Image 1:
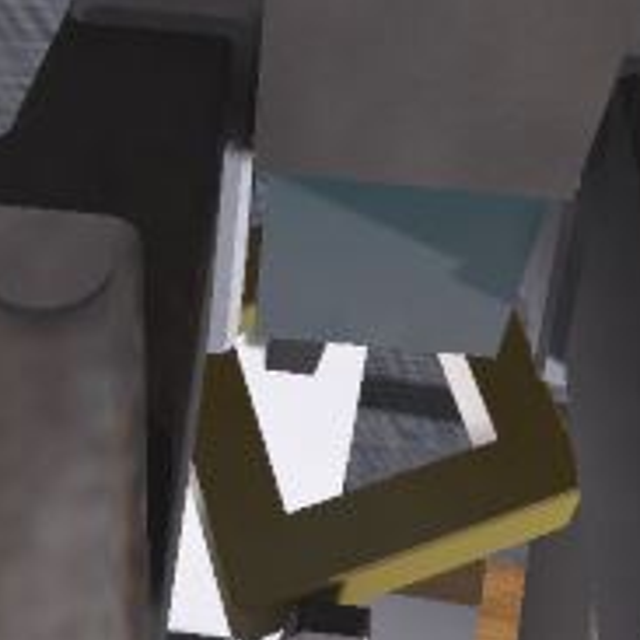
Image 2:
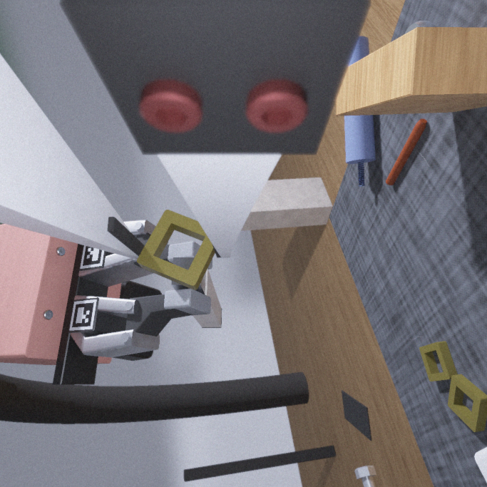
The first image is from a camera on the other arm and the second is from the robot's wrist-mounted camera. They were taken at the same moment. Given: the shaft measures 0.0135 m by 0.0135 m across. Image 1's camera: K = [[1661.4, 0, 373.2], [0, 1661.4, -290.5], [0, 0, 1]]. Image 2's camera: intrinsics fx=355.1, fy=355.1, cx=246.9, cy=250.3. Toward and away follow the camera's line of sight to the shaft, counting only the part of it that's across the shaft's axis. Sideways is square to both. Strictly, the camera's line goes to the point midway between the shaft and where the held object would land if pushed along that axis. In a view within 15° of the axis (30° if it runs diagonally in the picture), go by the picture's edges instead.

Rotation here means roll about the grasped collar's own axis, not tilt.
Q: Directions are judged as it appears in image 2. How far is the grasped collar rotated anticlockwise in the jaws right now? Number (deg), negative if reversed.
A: -23
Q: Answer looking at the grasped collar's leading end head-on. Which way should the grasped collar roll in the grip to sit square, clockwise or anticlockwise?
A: Clockwise
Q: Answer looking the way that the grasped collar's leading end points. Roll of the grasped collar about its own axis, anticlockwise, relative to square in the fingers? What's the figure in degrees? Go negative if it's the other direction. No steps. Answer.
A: -23
